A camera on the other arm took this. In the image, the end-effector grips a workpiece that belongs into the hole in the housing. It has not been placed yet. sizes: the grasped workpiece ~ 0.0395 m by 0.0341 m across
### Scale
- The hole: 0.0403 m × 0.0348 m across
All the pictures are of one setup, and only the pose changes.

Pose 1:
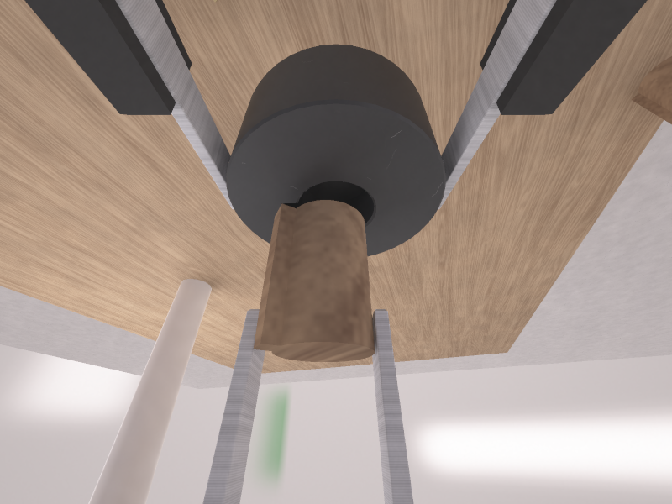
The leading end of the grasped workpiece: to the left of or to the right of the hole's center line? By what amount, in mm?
4 mm left

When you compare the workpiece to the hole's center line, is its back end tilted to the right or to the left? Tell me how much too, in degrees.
0°
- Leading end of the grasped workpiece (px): (326, 226)
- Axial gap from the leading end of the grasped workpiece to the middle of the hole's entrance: 7 mm

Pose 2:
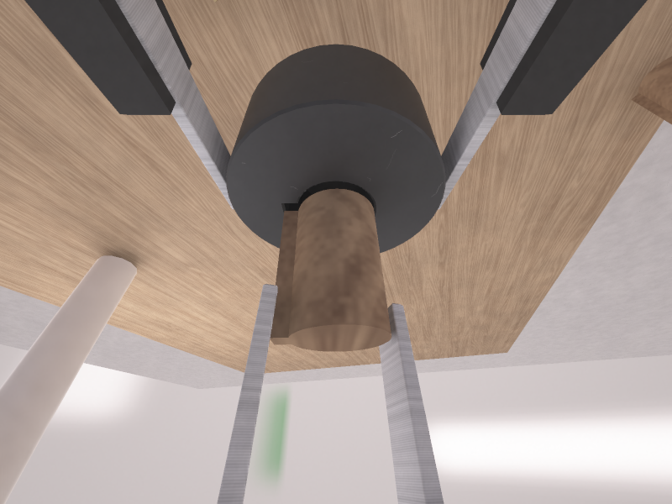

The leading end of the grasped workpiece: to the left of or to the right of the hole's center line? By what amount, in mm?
0 mm

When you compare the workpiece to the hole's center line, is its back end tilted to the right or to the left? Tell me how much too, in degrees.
1° right
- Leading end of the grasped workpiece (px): (336, 217)
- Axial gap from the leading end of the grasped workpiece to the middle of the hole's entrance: 3 mm

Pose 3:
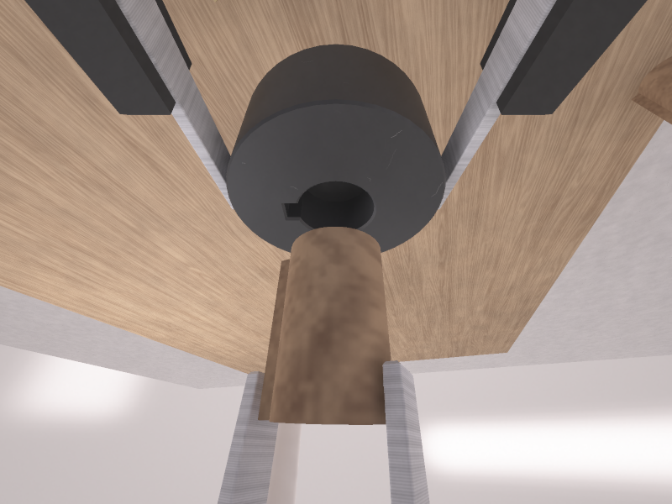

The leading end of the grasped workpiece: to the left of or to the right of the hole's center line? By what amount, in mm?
0 mm

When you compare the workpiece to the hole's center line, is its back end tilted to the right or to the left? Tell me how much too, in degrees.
1° left
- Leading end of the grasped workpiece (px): (336, 253)
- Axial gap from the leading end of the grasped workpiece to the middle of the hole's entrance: 26 mm
